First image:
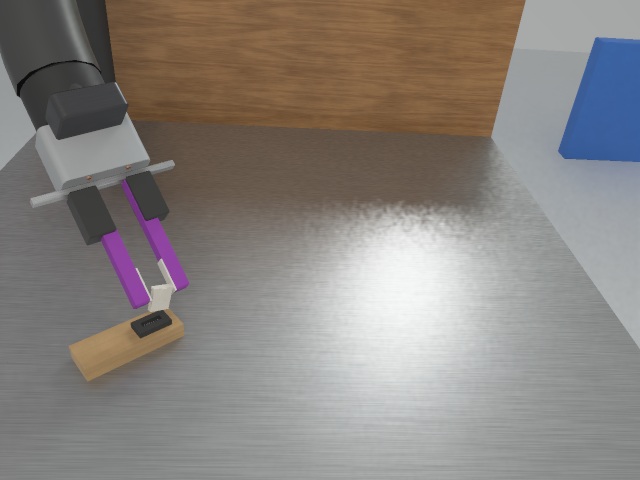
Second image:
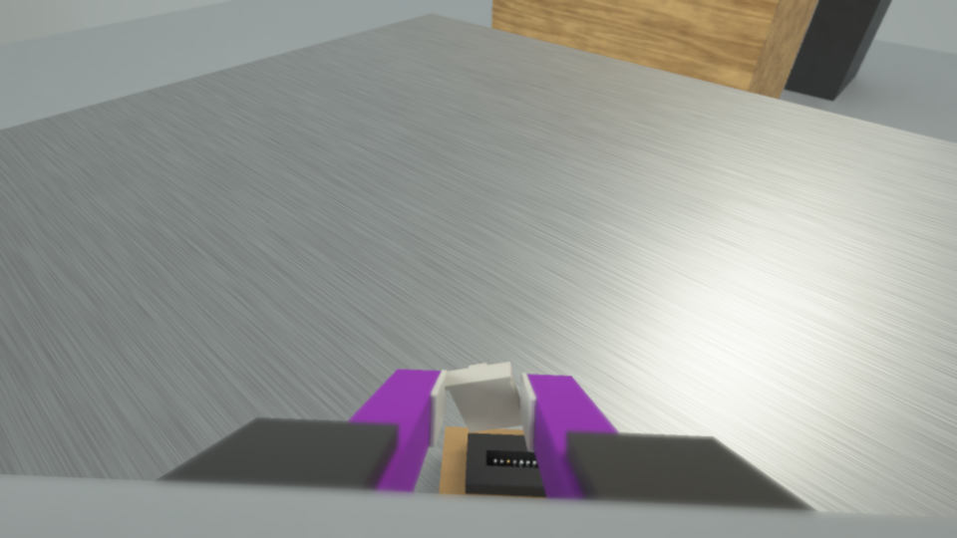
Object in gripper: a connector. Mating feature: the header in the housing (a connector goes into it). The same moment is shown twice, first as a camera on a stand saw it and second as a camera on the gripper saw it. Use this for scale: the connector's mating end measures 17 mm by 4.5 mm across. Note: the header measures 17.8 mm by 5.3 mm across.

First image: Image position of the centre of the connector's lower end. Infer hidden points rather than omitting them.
[158, 309]
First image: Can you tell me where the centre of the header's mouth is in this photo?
[151, 320]
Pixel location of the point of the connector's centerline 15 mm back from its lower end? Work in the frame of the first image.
[161, 294]
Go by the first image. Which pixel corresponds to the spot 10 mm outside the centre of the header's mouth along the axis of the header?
[149, 312]
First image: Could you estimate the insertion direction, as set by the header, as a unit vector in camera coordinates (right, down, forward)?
[-0.06, 0.83, 0.56]
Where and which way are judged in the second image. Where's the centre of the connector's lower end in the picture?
[498, 422]
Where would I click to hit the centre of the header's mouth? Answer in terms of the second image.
[515, 459]
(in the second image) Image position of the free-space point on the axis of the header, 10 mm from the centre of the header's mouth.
[517, 440]
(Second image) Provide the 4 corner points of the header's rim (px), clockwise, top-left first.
[486, 449], [543, 452], [545, 468], [485, 465]
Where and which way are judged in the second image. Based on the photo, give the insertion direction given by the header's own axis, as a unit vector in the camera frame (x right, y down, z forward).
[-0.01, 0.77, 0.64]
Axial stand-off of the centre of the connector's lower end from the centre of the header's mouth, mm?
12.8 mm
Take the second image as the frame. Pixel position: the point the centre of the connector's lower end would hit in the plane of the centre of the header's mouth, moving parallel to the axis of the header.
[496, 446]
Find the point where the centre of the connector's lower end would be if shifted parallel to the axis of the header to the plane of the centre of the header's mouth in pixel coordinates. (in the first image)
[159, 320]
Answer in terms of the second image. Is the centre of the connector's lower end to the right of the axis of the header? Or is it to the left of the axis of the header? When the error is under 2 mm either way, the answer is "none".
left
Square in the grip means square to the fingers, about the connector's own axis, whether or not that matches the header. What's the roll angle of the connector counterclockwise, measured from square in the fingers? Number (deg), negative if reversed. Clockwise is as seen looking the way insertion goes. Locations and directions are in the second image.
0
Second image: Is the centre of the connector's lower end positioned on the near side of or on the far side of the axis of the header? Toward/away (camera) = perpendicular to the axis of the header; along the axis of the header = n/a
far side
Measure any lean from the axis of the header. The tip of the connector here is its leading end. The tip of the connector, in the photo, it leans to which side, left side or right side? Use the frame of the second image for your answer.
right
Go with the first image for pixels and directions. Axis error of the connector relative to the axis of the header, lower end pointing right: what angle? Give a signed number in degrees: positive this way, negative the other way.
-15
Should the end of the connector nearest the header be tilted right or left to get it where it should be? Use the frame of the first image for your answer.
right
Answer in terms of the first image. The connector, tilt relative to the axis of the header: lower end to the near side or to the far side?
near side
